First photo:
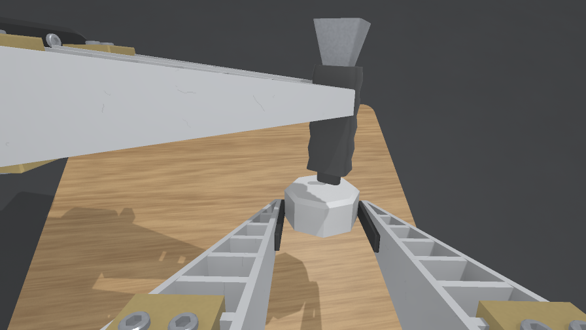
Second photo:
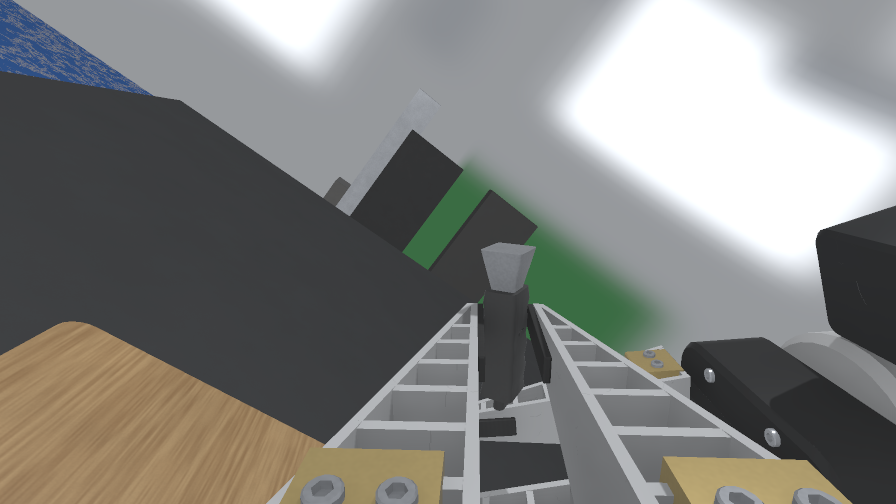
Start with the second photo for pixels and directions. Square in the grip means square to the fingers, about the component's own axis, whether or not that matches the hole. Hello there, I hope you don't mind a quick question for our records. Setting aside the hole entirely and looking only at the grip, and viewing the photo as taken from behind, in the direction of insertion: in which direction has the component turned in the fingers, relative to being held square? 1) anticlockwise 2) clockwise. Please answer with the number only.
2
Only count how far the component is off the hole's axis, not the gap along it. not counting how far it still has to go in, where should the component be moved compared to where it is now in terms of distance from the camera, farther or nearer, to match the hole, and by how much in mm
nearer, 1.1 mm
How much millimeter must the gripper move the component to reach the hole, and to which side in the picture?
31.4 mm to the left
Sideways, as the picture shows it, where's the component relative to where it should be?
Too far right
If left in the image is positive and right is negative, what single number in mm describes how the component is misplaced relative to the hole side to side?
-31.4 mm
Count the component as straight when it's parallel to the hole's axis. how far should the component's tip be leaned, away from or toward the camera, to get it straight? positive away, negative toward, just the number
+2°
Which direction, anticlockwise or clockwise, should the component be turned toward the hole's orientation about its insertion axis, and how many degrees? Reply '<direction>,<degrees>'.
anticlockwise,26
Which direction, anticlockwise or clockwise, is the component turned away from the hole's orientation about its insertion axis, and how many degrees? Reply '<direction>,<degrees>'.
clockwise,26
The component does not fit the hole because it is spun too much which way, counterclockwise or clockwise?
clockwise
